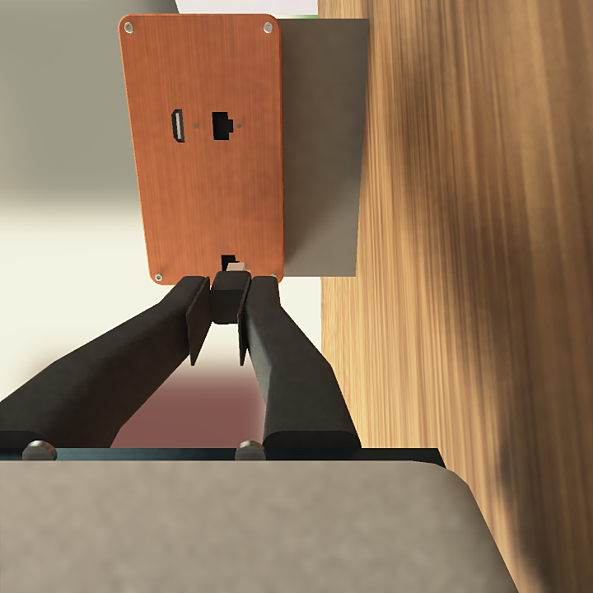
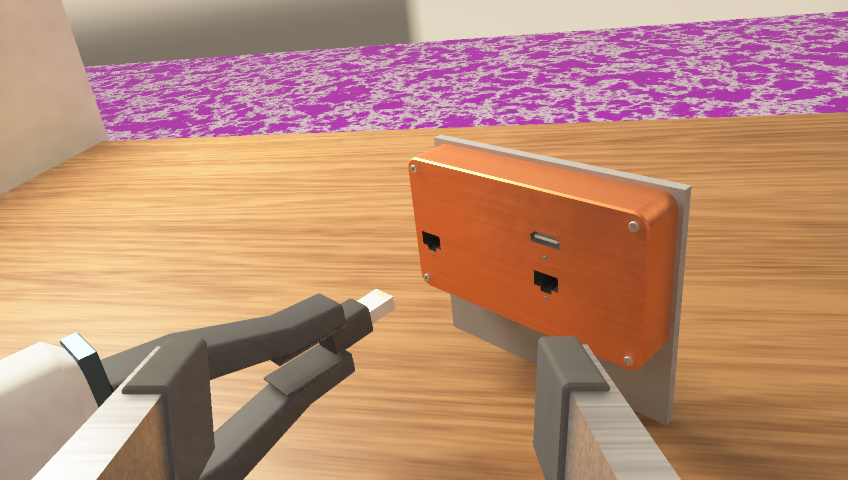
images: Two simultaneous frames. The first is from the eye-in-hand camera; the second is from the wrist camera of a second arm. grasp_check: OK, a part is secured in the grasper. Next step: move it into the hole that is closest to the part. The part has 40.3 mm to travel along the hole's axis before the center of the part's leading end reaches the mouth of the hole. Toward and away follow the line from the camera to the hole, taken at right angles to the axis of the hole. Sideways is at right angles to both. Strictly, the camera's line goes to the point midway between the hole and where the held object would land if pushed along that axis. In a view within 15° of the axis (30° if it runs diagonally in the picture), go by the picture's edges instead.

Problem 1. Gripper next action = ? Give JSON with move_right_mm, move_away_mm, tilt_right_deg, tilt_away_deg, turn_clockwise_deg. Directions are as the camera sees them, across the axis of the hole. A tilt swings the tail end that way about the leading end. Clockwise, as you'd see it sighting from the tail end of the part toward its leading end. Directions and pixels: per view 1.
{"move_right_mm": -5.3, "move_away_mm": 12.2, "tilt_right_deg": -2, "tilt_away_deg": 1, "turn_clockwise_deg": 0}
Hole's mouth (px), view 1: (228, 266)
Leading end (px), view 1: (237, 275)
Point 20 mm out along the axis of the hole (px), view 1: (222, 279)
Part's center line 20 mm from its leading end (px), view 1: (233, 291)
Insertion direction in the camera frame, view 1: [0.00, -0.37, 0.93]
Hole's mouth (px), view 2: (431, 240)
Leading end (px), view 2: (386, 298)
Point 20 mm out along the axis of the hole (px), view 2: (402, 256)
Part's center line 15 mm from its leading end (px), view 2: (361, 314)
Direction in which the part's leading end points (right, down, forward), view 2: [0.70, -0.43, 0.57]
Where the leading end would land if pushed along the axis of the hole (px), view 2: (446, 262)
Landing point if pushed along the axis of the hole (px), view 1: (246, 249)

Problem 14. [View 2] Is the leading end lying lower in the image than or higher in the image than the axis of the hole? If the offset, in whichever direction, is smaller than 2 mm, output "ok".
Lower
